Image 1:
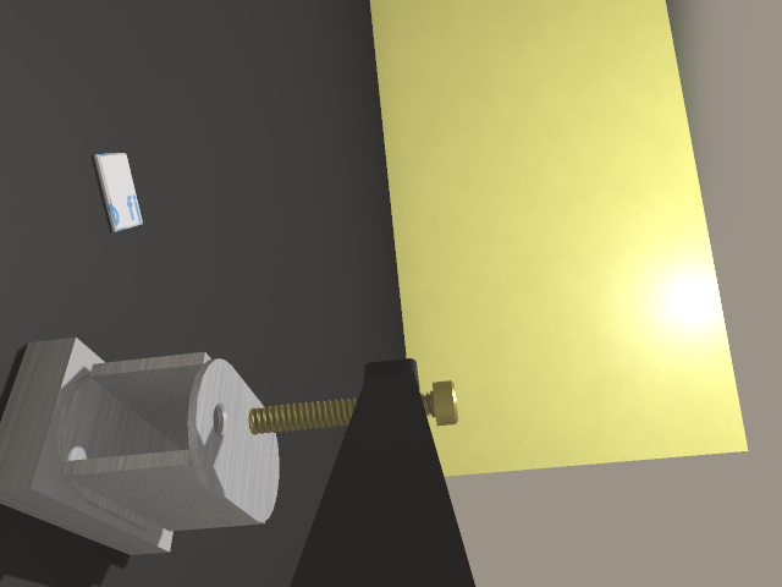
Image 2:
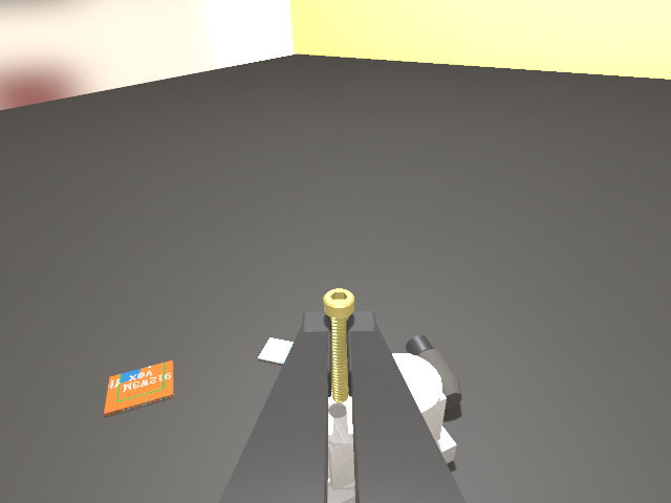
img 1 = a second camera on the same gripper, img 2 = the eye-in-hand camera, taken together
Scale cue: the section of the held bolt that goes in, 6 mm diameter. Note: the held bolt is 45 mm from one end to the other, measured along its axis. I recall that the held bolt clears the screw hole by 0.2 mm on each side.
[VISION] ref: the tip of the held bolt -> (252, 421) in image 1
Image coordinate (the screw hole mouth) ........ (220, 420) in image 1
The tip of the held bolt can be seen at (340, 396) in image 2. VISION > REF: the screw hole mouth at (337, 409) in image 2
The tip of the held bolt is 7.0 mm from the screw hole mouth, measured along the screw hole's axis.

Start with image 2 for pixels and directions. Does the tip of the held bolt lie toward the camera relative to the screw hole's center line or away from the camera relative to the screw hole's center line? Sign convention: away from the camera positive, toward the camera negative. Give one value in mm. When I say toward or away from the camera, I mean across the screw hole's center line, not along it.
-0.1
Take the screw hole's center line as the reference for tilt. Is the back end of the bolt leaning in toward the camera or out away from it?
away
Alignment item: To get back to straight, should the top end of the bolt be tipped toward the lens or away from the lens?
The top end should be tipped 2° toward the lens.
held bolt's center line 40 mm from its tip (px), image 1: (434, 404)
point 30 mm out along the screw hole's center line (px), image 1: (354, 407)
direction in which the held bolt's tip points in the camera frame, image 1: [-0.99, 0.11, 0.06]
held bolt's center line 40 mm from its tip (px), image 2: (339, 308)
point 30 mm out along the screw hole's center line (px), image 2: (334, 350)
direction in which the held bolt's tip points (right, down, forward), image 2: [0.02, 0.86, 0.52]
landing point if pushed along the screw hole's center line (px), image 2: (340, 409)
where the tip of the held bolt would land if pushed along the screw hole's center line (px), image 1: (221, 424)
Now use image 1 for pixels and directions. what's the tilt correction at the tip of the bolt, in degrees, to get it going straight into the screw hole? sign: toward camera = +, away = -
-2°
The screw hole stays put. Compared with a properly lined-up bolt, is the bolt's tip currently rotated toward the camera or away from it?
The tip is rotated 2° toward the camera.
